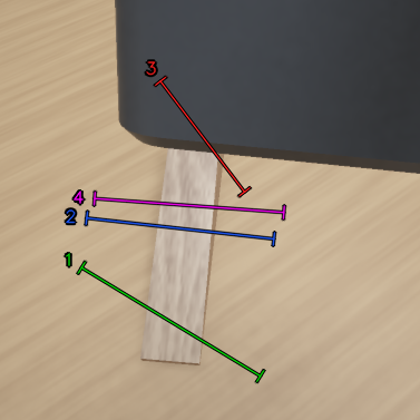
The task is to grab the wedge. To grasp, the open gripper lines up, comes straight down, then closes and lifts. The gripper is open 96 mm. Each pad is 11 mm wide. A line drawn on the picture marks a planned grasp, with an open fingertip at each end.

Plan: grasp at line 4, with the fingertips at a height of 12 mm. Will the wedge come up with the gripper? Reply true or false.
true
